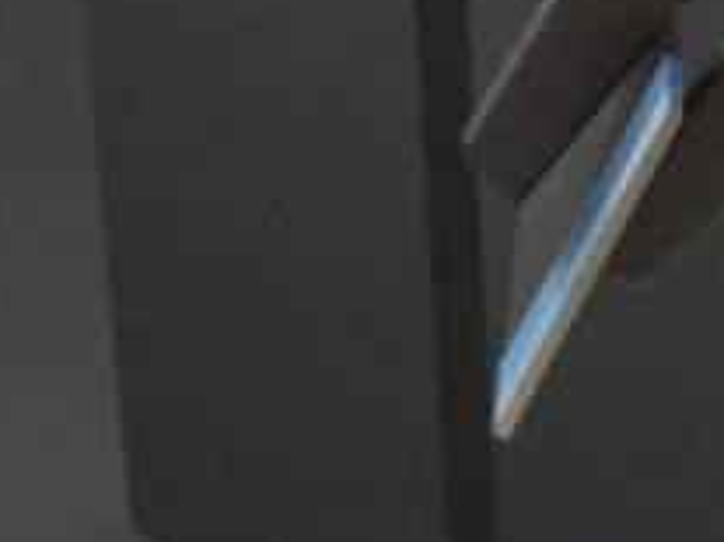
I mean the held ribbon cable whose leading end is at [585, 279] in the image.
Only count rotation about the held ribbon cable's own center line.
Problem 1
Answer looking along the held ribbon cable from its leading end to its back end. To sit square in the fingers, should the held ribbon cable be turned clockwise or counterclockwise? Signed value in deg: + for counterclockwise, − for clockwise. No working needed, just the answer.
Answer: -15.6
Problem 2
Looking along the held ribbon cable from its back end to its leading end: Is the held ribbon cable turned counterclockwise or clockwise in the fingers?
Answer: clockwise
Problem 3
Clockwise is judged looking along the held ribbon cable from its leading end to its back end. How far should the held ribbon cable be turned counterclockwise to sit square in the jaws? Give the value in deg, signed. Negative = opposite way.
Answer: -15.6
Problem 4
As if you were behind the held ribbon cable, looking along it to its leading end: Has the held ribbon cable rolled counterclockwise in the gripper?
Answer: no
